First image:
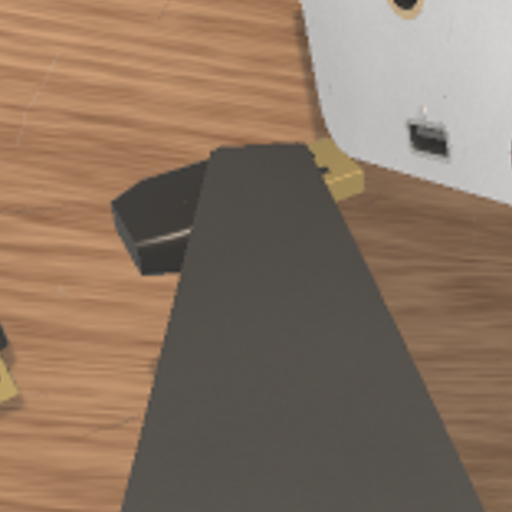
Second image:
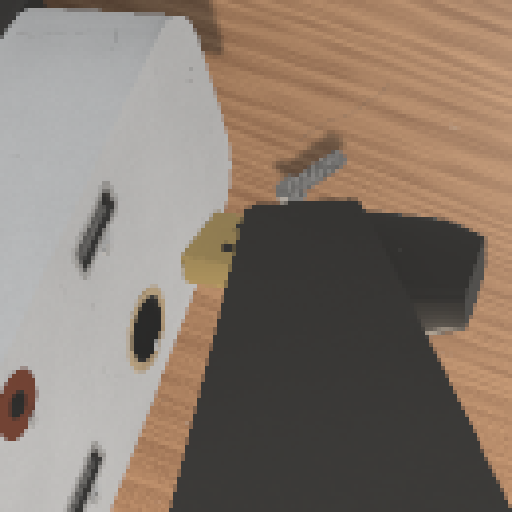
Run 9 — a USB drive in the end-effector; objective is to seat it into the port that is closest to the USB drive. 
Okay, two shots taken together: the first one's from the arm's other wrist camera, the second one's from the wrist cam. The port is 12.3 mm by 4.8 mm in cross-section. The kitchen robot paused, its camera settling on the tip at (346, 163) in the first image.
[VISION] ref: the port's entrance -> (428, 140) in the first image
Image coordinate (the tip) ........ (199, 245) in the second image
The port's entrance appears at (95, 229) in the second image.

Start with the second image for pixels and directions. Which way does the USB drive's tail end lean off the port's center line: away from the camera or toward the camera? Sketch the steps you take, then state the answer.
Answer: If it were straight, the USB drive would be seen about 69° from end-on
It's seen about 66° from end-on
Its tail end leans 69 - 66 = 3° toward the camera, so its tip points away from the camera
Final answer: toward
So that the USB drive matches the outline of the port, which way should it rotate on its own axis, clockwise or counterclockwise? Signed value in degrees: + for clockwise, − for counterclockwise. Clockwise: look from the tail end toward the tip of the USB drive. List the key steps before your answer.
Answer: Across its tip, its midline runs from (197, 232) to (201, 258)
Matched to the port, that would run from (195, 236) to (203, 254)
So it's rolled about 22° clockwise
Final answer: -22
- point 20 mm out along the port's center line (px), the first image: (327, 169)
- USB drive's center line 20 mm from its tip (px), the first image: (238, 200)
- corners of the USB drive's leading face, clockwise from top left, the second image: (214, 210), (218, 236), (183, 282), (179, 255)
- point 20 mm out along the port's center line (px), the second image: (222, 248)
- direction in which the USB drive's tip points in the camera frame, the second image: [-0.92, -0.09, 0.38]
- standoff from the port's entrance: 16.5 mm
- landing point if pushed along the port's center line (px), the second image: (95, 229)
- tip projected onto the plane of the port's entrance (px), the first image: (428, 140)
